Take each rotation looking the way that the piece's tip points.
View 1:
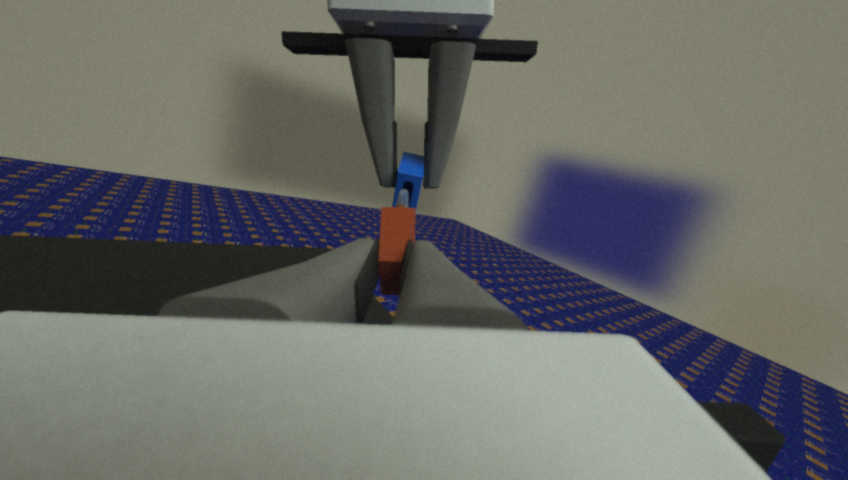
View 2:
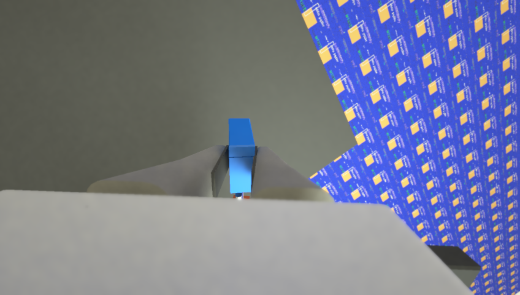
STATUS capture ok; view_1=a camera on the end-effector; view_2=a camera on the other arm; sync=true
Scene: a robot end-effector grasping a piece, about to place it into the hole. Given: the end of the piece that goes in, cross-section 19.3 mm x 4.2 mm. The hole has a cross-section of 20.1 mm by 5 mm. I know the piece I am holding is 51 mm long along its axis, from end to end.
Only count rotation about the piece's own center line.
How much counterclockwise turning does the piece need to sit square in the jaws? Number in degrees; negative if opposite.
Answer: 0

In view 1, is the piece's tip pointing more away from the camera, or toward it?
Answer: Away
